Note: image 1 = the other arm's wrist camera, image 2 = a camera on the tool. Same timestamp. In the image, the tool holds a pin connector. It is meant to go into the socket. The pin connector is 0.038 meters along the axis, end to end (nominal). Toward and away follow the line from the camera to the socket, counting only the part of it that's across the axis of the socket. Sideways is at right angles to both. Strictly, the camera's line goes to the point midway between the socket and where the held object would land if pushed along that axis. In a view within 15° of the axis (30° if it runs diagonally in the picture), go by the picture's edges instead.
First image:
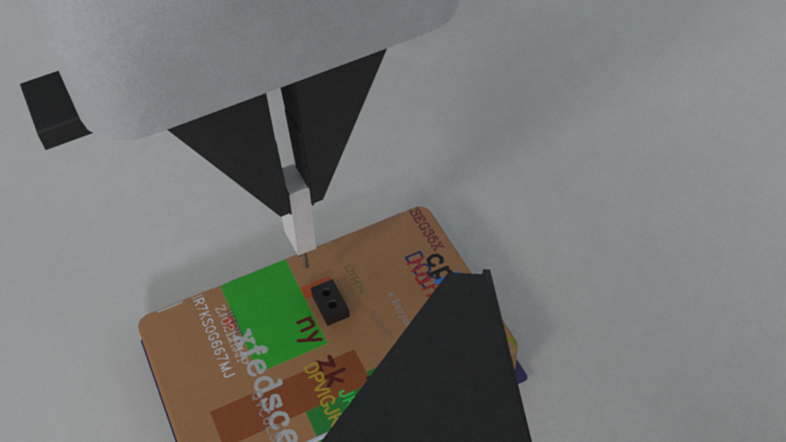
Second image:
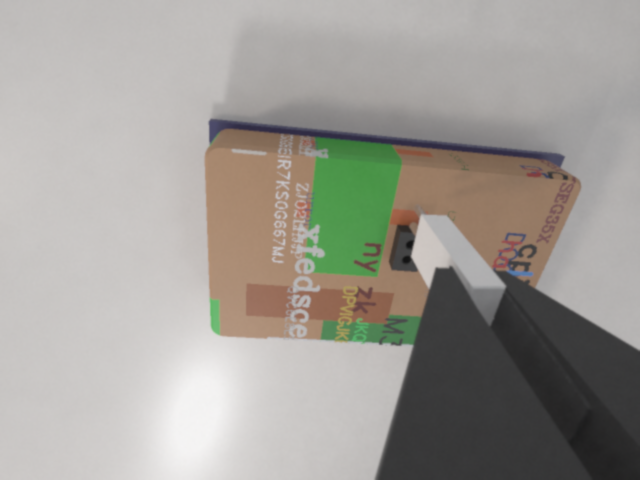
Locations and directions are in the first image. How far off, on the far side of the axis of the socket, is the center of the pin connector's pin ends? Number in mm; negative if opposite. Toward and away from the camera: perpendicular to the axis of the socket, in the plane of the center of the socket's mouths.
12.8

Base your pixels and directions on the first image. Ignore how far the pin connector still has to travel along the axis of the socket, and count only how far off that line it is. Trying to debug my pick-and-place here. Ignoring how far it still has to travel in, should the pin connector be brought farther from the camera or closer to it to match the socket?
Closer

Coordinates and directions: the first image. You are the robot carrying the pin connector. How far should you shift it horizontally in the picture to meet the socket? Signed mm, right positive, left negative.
+5.8 mm
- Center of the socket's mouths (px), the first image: (329, 298)
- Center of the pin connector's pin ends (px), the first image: (302, 260)
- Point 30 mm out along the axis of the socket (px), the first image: (318, 240)
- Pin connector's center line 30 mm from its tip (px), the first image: (294, 197)
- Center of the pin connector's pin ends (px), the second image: (415, 217)
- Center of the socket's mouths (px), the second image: (409, 252)
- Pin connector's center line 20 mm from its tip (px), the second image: (443, 258)
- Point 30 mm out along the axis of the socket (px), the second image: (441, 324)
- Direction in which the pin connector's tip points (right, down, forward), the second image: [-0.09, -0.49, 0.87]
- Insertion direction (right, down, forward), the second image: [-0.04, -0.49, 0.87]
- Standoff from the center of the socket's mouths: 5.3 mm
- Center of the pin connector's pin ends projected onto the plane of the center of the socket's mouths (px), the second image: (410, 208)
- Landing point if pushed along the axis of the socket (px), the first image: (305, 269)

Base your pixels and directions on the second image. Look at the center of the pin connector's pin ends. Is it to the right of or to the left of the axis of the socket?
Right
